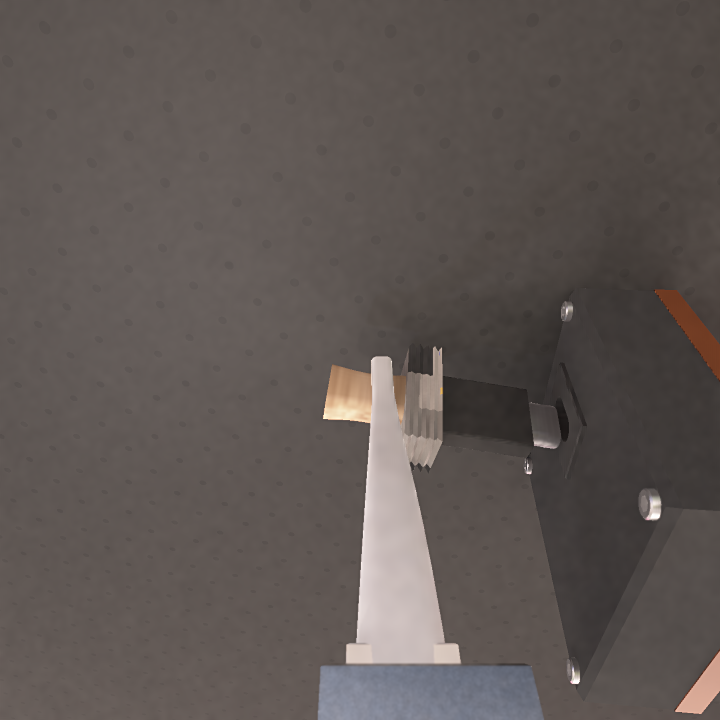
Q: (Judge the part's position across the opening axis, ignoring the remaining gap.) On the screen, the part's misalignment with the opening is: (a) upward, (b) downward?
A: (b) downward
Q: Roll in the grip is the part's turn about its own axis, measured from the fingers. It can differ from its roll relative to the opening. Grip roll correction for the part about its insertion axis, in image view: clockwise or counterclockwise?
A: counterclockwise
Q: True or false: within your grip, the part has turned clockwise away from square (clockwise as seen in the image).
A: True
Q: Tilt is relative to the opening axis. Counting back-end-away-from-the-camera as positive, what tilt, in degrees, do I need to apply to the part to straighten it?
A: 6.4 degrees
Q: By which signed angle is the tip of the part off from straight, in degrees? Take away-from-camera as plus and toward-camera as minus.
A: +6.4°
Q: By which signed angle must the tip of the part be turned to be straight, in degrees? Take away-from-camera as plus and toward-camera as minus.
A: -6.4°
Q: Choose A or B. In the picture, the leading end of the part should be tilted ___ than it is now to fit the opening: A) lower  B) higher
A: B
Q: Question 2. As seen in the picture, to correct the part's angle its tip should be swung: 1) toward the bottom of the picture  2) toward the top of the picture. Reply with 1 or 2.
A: 2
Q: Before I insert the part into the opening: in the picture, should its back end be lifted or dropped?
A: Dropped
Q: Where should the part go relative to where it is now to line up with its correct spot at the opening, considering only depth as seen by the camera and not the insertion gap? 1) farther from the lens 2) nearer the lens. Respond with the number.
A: 2
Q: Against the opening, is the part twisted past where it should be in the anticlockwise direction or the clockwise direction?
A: clockwise
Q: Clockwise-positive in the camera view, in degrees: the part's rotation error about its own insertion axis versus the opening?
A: 12.6°
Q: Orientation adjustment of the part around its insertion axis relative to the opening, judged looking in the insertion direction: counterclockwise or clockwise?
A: counterclockwise
